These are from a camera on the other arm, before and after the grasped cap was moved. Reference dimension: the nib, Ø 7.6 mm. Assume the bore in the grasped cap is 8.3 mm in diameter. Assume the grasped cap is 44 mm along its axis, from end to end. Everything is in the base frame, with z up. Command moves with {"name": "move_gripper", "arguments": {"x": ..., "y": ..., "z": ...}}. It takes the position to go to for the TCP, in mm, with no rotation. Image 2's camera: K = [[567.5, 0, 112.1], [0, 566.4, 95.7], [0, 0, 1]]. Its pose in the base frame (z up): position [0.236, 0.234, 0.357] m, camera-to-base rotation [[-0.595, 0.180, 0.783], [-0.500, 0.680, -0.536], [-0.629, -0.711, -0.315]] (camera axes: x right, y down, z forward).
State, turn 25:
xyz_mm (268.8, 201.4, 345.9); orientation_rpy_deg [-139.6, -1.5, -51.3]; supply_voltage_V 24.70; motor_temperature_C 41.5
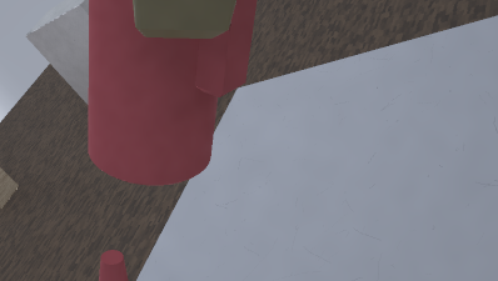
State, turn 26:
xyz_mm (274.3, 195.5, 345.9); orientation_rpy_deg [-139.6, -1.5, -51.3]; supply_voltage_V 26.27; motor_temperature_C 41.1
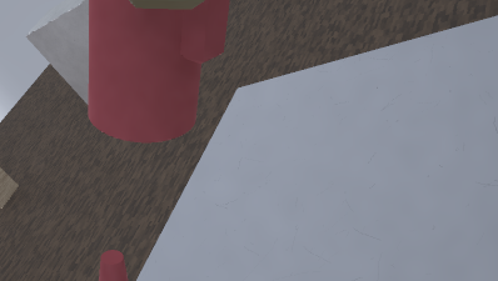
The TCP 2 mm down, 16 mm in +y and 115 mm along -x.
{"name": "move_gripper", "arguments": {"x": 159.3, "y": 211.5, "z": 343.9}}

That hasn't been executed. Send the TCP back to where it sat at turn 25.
{"name": "move_gripper", "arguments": {"x": 268.8, "y": 201.4, "z": 345.9}}
